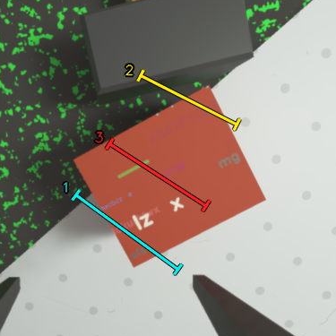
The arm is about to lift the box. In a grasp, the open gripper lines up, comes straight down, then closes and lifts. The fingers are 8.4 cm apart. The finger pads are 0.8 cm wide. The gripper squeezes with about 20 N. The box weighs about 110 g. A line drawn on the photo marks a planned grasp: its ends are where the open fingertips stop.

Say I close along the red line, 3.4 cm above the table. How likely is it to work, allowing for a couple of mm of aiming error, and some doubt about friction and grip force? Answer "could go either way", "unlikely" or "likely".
unlikely
